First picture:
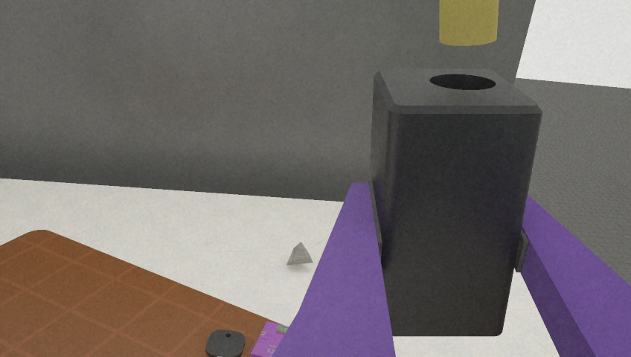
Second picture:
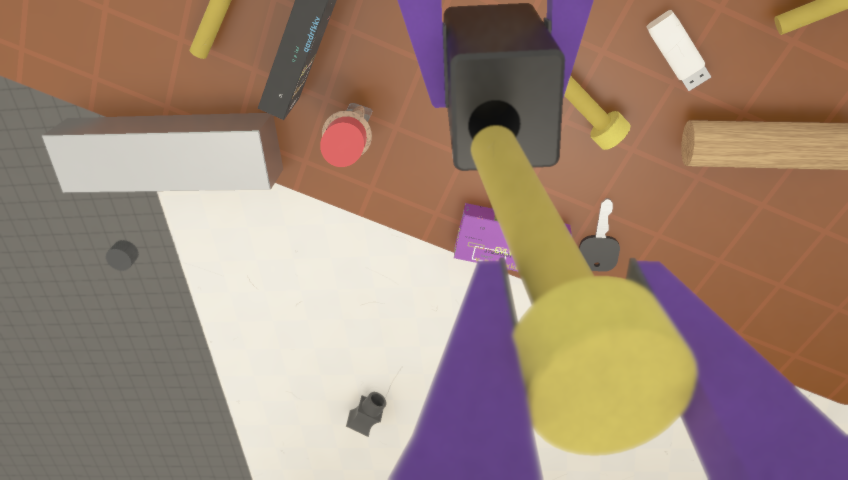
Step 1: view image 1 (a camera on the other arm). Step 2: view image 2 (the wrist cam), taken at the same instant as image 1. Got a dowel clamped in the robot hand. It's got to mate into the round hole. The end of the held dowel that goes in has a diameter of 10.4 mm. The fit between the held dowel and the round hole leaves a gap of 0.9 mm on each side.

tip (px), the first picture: [467, 39]
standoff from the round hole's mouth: 0.0074 m
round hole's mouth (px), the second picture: [494, 125]
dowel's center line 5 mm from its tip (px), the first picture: [468, 12]
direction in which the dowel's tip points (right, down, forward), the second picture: [-0.10, -0.49, 0.87]
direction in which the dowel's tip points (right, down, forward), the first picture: [0.09, 0.90, 0.42]
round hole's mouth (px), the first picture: [462, 81]
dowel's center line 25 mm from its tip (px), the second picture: [518, 197]
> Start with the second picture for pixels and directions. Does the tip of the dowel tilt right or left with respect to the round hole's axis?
left
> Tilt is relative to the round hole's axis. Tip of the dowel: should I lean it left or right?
Right.
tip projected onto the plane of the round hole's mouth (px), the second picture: [490, 135]
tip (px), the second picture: [494, 147]
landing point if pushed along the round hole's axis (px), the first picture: [463, 78]
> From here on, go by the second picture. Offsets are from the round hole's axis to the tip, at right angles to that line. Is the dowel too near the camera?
No
